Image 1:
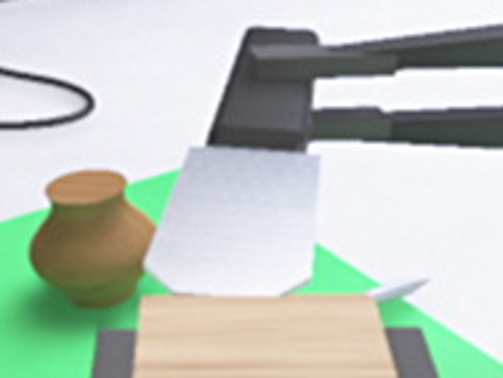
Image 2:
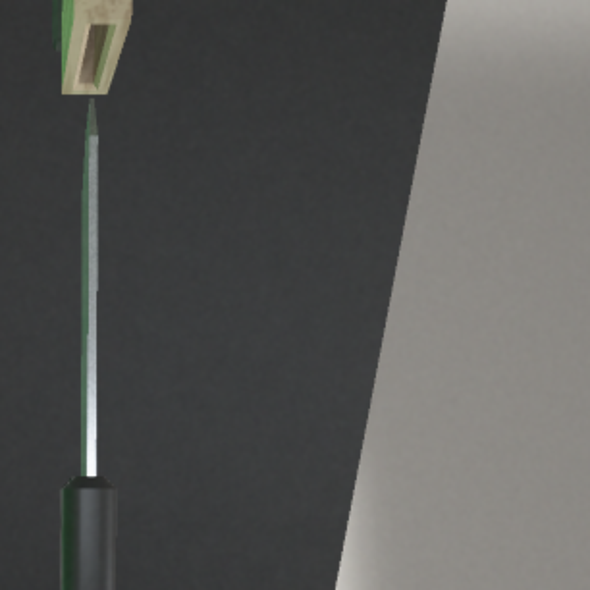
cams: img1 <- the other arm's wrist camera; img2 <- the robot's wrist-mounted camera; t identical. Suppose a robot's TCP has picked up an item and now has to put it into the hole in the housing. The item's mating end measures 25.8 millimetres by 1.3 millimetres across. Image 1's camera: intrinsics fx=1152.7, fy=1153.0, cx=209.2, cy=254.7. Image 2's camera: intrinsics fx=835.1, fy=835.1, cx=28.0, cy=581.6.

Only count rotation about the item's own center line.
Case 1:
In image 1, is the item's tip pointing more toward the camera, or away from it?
Toward
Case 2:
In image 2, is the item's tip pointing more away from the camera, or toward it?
Away
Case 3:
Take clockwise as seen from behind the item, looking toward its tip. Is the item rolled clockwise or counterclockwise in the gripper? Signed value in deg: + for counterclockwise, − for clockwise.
0
